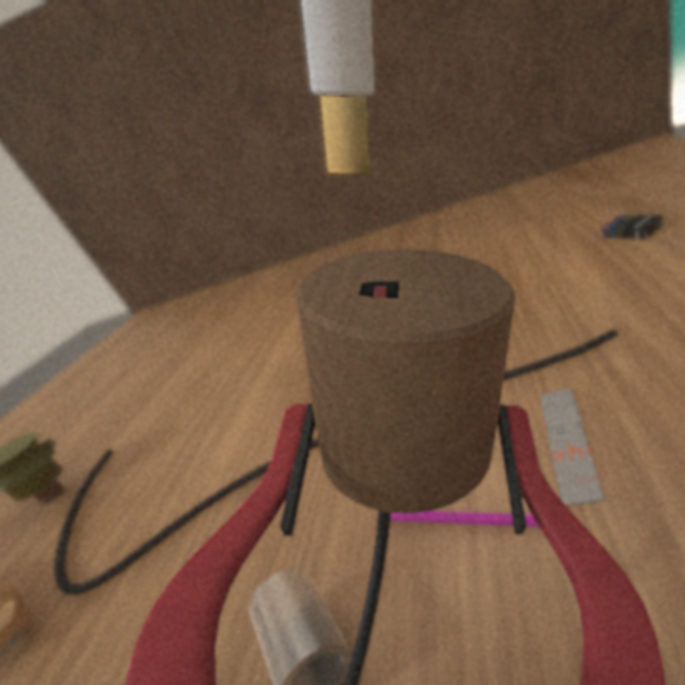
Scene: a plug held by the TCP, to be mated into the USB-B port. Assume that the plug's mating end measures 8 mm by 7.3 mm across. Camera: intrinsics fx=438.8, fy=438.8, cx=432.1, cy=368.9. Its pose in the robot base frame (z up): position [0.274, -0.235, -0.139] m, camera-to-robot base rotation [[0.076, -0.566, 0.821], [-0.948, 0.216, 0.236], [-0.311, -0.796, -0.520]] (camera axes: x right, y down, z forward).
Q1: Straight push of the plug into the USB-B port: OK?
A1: No. Turn the plug 5° clockwise, as seen from its tail end. Shift the plug 4 mm to the right and 8 mm toward the viewer. Then push it straight in.
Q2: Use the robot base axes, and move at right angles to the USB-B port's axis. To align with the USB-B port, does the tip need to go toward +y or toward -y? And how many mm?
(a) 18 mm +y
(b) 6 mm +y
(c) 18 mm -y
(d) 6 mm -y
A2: d
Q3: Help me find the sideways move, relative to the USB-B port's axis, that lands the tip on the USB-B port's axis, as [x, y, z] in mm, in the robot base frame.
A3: [-6.5, -5.6, -1.9]
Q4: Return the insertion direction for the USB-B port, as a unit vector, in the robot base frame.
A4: [-0.01, 0.34, -0.94]
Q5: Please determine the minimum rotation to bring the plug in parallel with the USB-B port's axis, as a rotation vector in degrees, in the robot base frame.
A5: [0, 0, 0]
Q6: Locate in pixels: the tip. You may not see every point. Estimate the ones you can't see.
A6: (349, 170)
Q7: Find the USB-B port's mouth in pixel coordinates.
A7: (379, 289)
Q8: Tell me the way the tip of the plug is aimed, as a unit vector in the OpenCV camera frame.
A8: [-0.03, 0.83, 0.56]
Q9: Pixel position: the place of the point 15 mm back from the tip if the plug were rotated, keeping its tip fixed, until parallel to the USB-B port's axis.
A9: (342, 72)
